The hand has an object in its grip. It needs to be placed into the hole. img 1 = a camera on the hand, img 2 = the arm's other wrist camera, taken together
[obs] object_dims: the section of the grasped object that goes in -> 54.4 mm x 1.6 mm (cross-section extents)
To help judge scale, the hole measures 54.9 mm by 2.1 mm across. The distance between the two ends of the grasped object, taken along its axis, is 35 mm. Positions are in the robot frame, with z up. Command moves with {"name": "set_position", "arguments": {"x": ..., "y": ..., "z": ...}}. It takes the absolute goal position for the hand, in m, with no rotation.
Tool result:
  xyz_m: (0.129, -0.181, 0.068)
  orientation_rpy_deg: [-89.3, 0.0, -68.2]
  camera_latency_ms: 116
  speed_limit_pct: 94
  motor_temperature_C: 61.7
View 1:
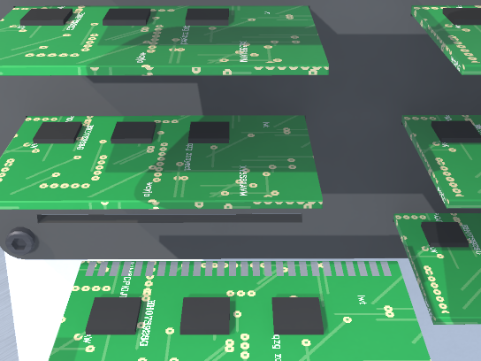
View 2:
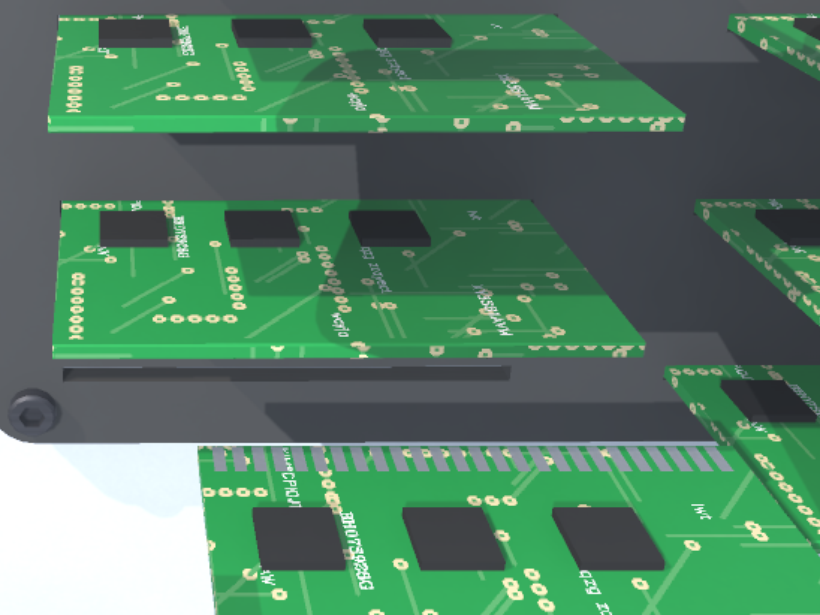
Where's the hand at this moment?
(0.129, -0.181, 0.068)
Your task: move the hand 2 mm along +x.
{"name": "set_position", "arguments": {"x": 0.131, "y": -0.181, "z": 0.068}}
